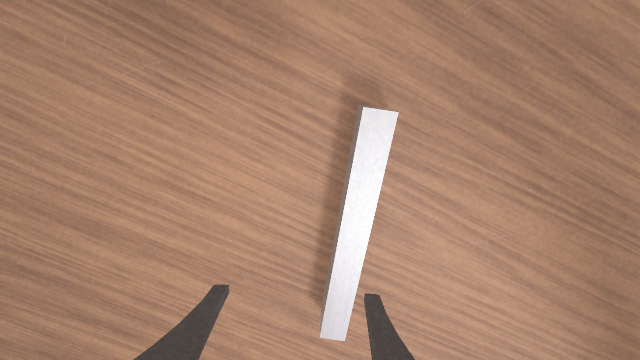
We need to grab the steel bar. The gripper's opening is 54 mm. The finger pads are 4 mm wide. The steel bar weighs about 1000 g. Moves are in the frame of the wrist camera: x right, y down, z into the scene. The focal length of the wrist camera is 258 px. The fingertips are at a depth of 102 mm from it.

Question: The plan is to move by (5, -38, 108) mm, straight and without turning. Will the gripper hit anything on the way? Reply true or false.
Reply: true

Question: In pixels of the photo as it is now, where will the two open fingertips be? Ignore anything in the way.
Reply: (281, 187) and (347, 190)

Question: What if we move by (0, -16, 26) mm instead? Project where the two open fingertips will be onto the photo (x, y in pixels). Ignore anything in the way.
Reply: (247, 234) and (355, 240)

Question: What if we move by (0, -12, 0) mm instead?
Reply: (229, 257) and (364, 265)

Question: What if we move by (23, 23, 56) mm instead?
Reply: (297, 288) and (385, 293)
